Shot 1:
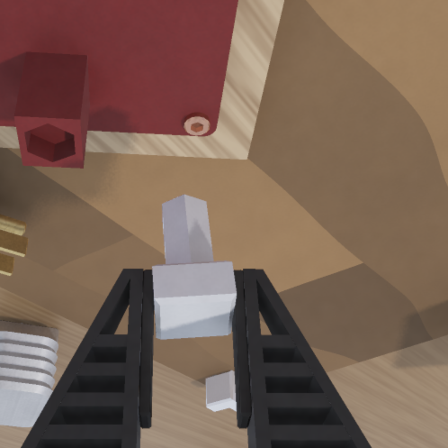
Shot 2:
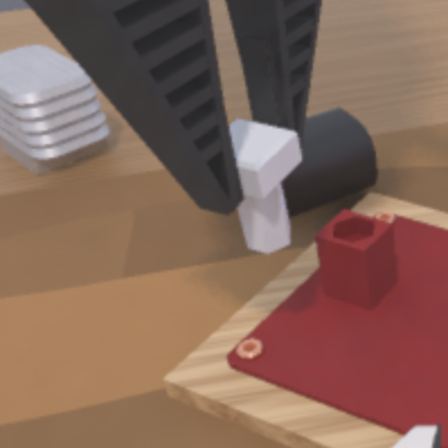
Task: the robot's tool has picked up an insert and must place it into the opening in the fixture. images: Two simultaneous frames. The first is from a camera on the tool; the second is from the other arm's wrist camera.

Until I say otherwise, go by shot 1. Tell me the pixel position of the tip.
x=183, y=208
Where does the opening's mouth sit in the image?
x=50, y=143
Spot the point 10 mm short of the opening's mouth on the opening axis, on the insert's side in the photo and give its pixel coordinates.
x=45, y=177
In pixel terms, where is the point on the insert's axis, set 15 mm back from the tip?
x=189, y=264
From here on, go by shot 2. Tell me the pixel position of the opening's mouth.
x=354, y=229
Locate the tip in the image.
x=270, y=240
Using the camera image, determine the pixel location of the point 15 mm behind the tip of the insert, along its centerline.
x=257, y=190
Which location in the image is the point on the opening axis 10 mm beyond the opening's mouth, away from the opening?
x=350, y=198
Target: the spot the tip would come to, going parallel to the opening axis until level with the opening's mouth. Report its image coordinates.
x=280, y=291
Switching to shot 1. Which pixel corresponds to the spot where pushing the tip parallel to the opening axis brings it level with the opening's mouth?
x=183, y=154
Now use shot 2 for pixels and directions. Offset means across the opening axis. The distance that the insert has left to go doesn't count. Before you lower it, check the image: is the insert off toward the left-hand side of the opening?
Yes
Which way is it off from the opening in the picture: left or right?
Left
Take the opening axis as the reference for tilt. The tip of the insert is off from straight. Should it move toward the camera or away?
toward
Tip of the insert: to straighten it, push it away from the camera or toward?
Toward
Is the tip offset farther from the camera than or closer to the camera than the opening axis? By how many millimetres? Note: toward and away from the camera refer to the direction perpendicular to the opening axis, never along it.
22.3 mm closer
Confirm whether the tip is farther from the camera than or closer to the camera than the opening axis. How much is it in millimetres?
22.3 mm closer
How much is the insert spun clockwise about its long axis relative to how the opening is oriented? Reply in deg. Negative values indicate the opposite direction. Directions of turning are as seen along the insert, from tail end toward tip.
-4.0
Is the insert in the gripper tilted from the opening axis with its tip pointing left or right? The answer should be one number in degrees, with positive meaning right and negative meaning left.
1.6
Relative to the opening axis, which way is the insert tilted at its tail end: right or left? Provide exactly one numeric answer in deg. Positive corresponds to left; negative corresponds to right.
1.6
